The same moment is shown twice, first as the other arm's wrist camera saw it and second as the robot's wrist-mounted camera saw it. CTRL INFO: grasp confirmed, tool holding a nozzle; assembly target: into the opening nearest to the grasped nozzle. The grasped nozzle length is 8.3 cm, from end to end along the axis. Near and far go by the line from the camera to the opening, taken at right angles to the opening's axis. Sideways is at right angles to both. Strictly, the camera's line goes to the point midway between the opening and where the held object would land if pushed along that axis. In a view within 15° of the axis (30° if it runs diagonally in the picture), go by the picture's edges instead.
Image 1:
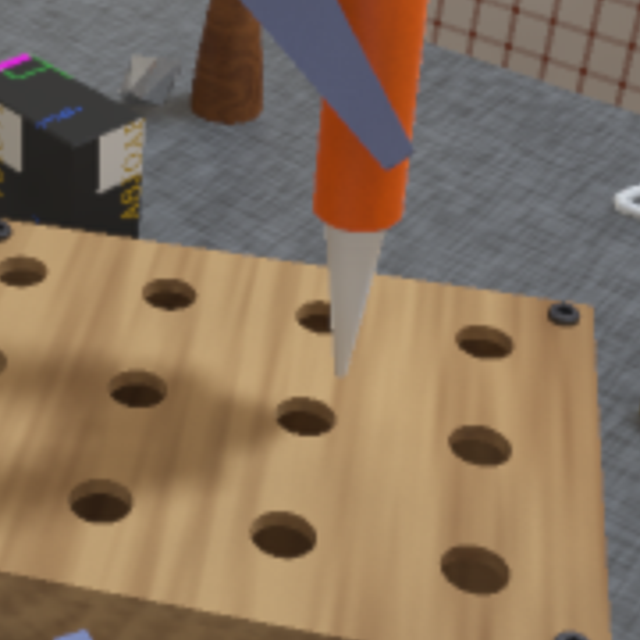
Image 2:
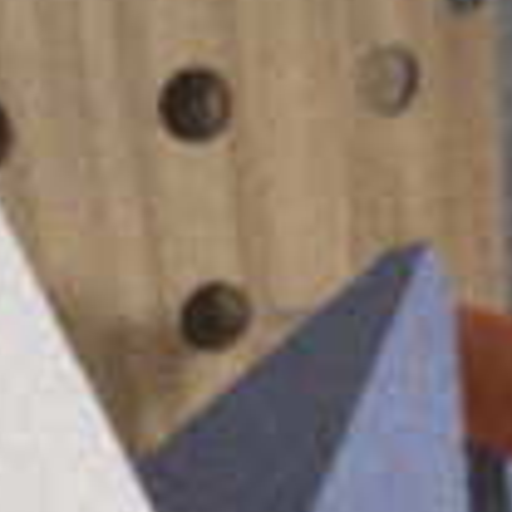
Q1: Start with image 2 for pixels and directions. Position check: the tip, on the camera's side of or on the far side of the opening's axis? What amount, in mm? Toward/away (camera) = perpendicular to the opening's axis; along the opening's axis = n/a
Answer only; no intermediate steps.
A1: Far side, 3 mm

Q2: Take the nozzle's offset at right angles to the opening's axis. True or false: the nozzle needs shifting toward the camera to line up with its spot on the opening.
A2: True

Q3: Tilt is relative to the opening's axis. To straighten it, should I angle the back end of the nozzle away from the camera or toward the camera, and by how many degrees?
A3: Away from the camera, 5.4 degrees

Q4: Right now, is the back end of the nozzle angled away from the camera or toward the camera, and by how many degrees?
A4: Toward the camera, 5.4 degrees

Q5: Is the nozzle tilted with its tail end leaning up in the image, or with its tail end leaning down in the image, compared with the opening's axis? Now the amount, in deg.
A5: Up, 3.9°

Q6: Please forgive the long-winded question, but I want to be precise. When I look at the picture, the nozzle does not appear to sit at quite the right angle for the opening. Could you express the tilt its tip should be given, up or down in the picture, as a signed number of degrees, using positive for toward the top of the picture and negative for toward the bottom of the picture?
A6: +3.9°
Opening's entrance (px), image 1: x=305, y=416
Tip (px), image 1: x=340, y=374
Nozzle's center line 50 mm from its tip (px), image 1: x=369, y=94
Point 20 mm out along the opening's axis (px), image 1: x=317, y=322
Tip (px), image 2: x=275, y=315
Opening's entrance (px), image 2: x=214, y=317
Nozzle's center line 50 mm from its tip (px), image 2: x=465, y=371
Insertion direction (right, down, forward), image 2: [-0.58, -0.18, 0.80]
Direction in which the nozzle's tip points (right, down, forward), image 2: [-0.54, -0.08, 0.84]
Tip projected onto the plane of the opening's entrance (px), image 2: x=246, y=300
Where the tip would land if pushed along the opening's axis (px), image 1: x=334, y=415

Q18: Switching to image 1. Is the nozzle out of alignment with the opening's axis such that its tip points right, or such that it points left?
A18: Right

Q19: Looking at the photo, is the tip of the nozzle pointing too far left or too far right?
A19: It's pointing too far right.
